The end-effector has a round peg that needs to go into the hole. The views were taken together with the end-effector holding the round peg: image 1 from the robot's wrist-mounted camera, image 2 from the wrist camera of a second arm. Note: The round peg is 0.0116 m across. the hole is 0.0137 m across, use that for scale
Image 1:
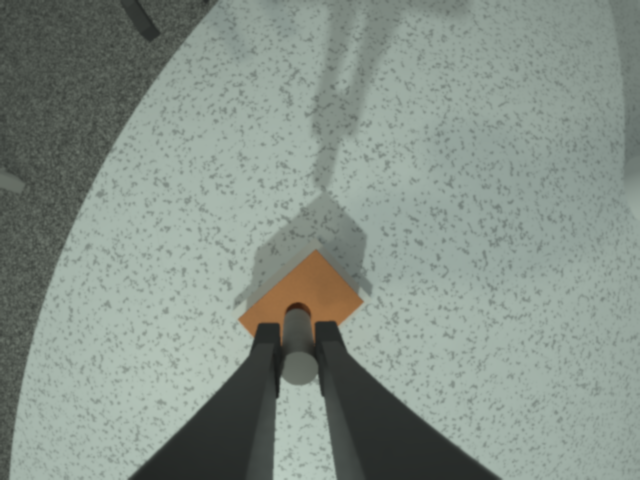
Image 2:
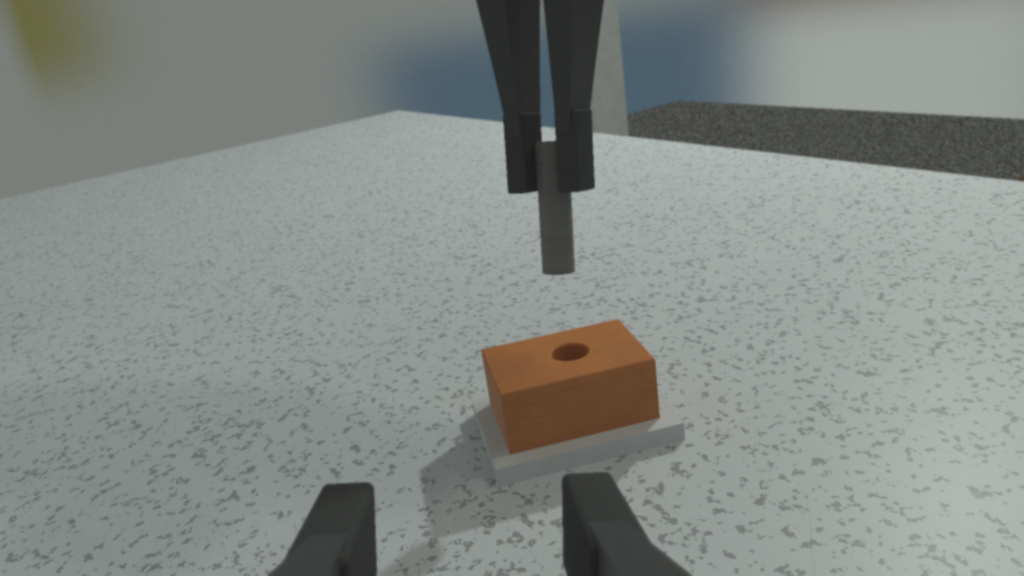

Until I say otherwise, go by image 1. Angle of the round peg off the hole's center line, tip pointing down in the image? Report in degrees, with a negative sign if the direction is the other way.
-11

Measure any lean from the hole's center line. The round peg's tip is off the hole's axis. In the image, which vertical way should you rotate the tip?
Down

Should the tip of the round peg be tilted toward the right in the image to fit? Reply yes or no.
yes

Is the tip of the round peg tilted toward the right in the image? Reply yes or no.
no

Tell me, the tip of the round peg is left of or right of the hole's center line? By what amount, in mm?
Right, 0.1 mm
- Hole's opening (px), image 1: [298, 315]
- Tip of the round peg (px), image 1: [297, 321]
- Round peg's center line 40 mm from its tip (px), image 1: [298, 362]
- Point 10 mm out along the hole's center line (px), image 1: [297, 317]
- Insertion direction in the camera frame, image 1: [-0.05, 0.11, 0.99]
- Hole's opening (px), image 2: [569, 351]
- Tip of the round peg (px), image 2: [558, 272]
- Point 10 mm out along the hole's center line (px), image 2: [566, 326]
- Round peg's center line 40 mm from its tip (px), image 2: [552, 156]
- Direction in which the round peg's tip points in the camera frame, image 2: [0.06, 0.98, 0.19]
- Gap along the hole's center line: 31.4 mm
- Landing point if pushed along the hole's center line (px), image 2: [568, 352]
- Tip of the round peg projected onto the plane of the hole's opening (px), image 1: [298, 314]
